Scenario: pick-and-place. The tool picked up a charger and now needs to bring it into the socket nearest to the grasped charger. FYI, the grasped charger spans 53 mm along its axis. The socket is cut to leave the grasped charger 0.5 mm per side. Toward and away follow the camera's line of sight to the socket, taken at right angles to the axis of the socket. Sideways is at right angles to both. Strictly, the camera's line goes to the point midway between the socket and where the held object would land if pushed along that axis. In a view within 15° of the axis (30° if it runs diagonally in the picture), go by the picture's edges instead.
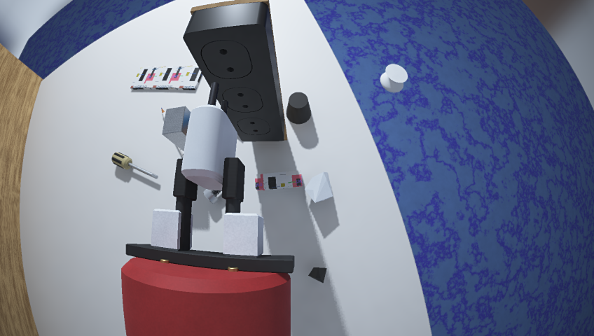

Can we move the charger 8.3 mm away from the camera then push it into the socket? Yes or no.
Yes. It's already straight, so go ahead.
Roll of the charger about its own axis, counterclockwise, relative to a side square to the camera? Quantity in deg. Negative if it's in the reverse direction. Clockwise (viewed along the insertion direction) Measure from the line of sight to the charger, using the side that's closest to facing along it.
+22
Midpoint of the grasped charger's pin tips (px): (220, 93)
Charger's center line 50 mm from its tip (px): (209, 177)
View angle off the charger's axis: 57°
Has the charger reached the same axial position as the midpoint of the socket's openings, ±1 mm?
No
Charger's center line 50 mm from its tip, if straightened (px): (209, 177)
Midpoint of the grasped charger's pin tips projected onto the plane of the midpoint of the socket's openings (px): (228, 53)
